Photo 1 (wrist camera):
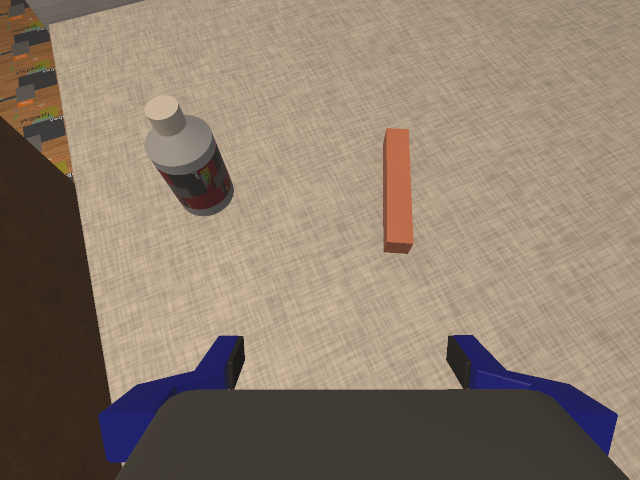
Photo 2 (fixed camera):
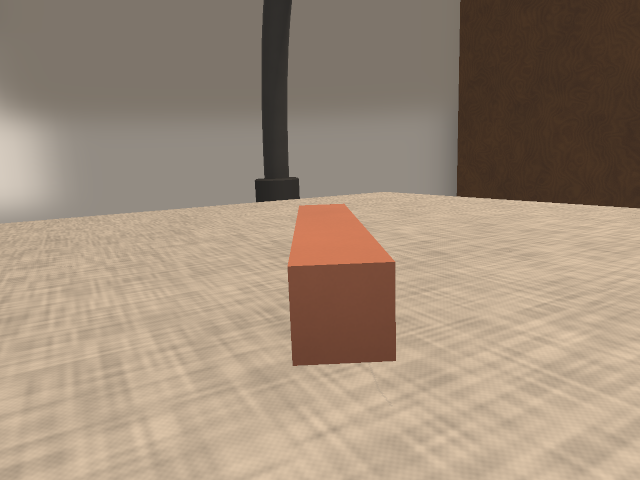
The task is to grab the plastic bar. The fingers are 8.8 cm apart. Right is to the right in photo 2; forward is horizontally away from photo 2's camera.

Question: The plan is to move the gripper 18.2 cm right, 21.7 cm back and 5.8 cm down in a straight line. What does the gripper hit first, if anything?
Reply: Nothing
